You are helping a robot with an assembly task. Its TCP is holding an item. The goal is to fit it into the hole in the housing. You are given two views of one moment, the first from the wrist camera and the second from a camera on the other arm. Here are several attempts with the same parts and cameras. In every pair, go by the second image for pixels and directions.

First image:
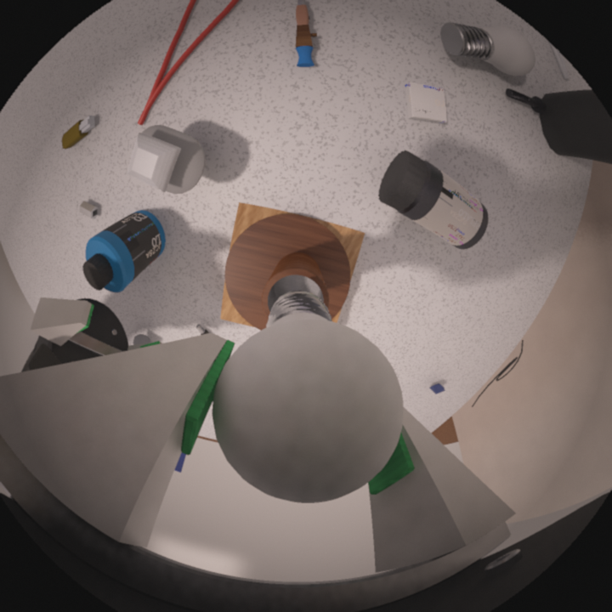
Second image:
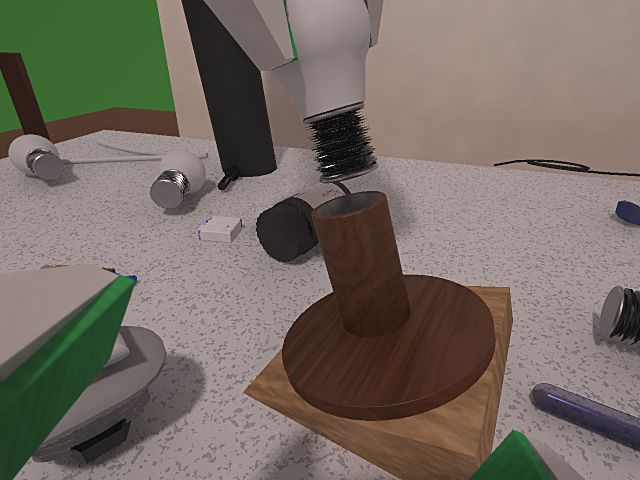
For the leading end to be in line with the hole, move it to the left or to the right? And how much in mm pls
Left, 3.4 mm
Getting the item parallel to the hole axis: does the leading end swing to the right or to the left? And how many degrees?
0°
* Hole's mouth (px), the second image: x=347, y=203
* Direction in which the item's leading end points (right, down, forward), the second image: [0.27, 0.92, 0.29]

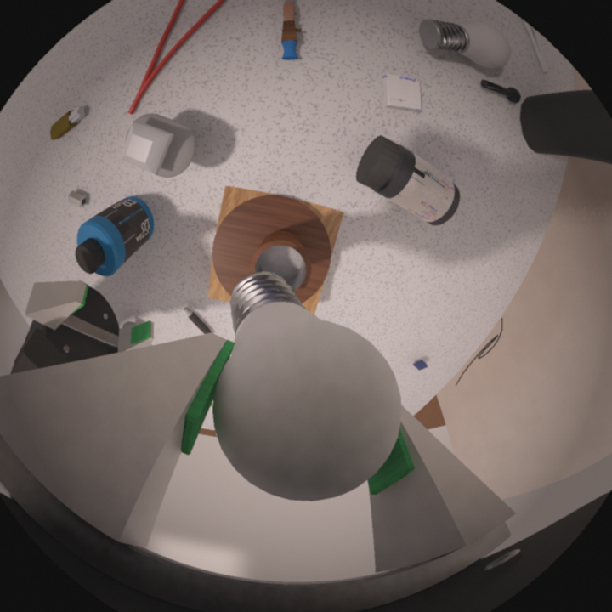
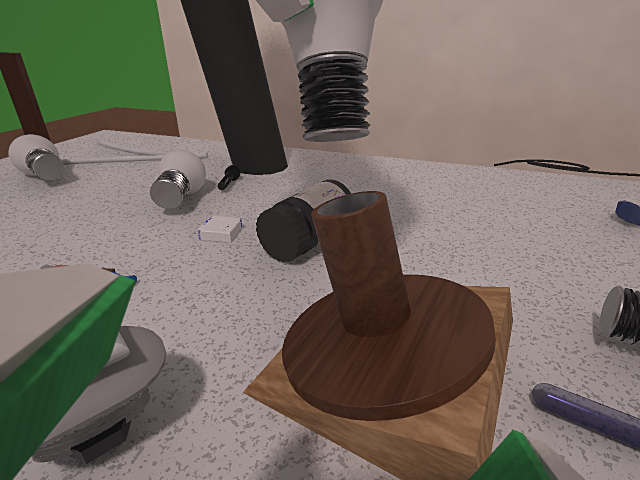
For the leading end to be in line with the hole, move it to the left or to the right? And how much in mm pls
Left, 1.9 mm
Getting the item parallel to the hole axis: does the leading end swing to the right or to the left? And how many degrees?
Right, 11°
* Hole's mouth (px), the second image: x=347, y=203
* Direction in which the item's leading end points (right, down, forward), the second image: [0.07, 0.99, 0.14]
